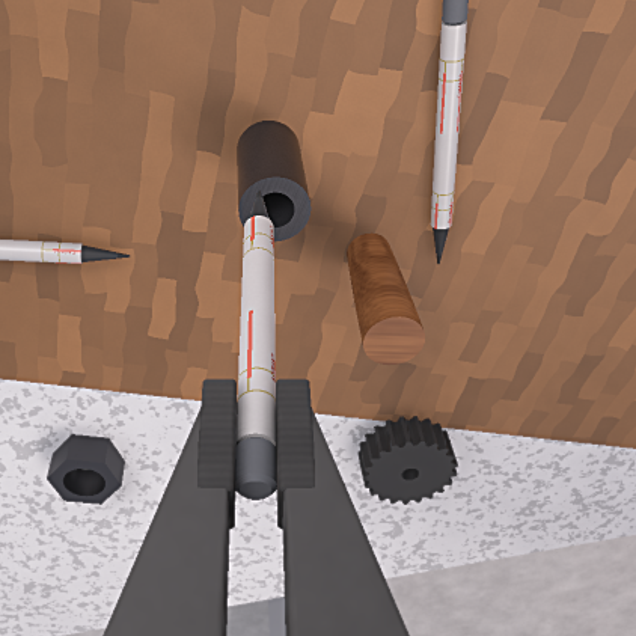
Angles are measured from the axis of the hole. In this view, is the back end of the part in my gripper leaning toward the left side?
Yes
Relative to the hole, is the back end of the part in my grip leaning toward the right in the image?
No
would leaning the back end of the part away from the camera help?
no
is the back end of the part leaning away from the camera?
yes
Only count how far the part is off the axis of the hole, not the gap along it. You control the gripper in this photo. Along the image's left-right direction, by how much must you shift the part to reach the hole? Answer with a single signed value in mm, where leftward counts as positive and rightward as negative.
-4 mm
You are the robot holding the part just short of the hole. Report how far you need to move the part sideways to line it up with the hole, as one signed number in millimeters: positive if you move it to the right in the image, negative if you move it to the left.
+4 mm
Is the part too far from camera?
No
